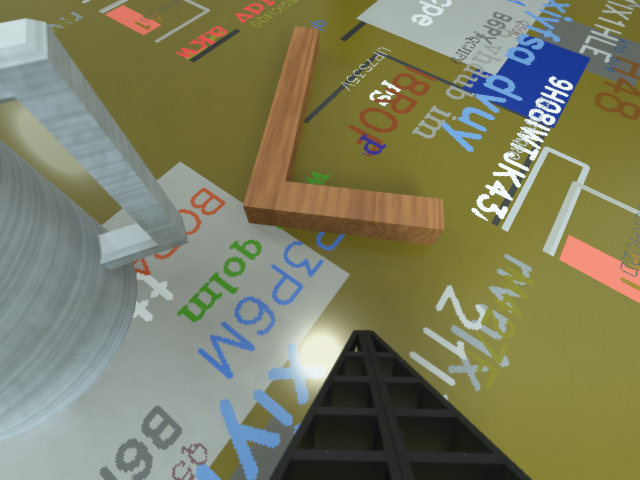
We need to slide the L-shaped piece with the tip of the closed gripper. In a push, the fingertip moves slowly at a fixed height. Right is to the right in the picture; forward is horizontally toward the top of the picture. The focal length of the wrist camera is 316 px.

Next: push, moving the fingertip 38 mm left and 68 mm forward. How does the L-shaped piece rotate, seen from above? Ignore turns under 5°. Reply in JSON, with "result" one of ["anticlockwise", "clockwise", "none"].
{"result": "clockwise"}

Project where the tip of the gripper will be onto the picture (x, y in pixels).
(272, 186)

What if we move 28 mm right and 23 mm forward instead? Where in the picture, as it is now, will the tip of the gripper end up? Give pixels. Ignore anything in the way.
(427, 277)

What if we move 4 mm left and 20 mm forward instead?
(348, 284)
